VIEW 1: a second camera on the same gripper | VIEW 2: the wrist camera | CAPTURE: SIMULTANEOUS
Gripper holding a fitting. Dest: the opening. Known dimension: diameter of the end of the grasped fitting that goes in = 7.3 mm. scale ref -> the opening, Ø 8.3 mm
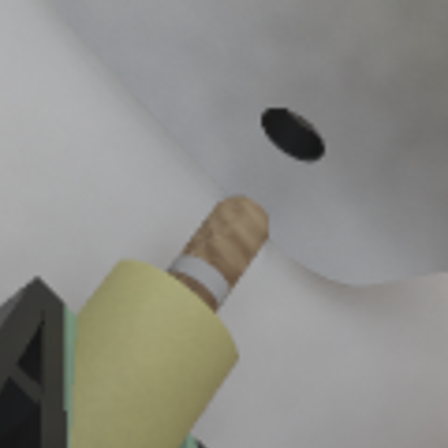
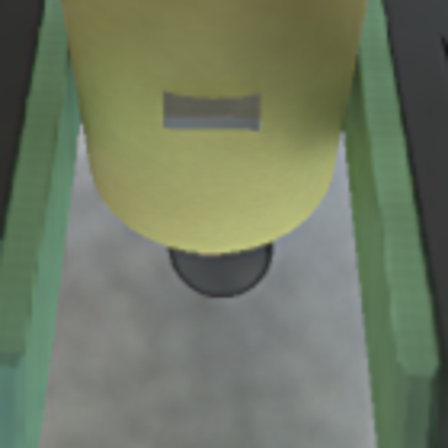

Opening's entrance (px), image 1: (292, 135)
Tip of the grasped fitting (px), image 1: (248, 212)
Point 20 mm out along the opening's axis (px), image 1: (202, 249)
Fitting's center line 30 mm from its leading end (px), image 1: (107, 408)
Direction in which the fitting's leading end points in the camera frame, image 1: [0.56, -0.68, 0.46]
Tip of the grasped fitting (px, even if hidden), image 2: (210, 214)
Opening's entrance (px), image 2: (221, 244)
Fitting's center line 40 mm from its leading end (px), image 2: (213, 42)
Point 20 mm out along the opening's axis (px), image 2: (227, 167)
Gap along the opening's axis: 13 mm
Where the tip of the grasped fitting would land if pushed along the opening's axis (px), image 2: (207, 260)
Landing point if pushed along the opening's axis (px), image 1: (305, 139)
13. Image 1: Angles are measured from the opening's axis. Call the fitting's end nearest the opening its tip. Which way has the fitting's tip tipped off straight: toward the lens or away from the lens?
Away from the lens, by 2°.
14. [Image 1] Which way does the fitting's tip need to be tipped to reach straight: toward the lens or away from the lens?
Toward the lens, by 2°.
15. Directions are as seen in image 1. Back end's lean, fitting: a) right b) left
a
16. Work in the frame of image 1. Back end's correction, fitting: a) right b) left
b
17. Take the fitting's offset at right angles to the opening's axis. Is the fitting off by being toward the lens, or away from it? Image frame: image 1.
Toward the lens, 1 mm.
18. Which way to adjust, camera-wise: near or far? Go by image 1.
Far.
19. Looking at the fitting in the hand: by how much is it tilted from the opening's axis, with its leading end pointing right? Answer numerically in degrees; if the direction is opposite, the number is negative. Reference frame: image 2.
1
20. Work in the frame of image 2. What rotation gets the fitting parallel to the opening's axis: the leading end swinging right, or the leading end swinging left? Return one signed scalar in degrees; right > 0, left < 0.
-1
